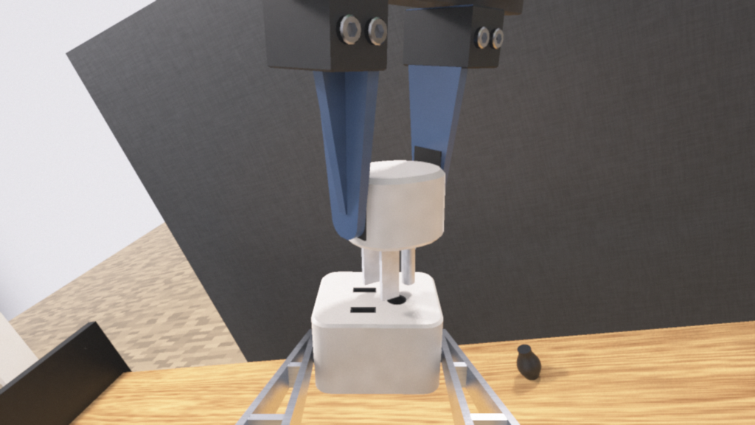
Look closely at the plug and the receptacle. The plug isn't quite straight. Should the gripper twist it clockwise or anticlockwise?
clockwise

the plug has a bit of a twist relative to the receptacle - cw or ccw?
ccw

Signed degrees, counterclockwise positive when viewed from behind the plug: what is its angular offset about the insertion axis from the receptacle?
+29

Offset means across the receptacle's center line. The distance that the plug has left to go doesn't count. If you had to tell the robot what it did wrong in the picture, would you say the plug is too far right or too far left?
I'd say it's too far right.

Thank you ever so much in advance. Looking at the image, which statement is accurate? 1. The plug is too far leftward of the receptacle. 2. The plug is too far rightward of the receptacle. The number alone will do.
2

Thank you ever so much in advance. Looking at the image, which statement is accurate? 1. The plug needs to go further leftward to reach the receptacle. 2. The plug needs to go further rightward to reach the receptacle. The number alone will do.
1

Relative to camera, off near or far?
Far

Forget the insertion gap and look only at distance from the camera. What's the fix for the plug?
Move it toward the camera.

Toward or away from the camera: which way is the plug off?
Away from the camera

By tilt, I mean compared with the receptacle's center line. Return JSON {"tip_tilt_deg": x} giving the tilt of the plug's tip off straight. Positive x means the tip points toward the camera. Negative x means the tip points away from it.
{"tip_tilt_deg": 2}

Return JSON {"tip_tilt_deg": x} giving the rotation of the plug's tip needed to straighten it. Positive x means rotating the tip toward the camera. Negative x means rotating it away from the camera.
{"tip_tilt_deg": -2}

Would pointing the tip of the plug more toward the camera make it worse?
Yes
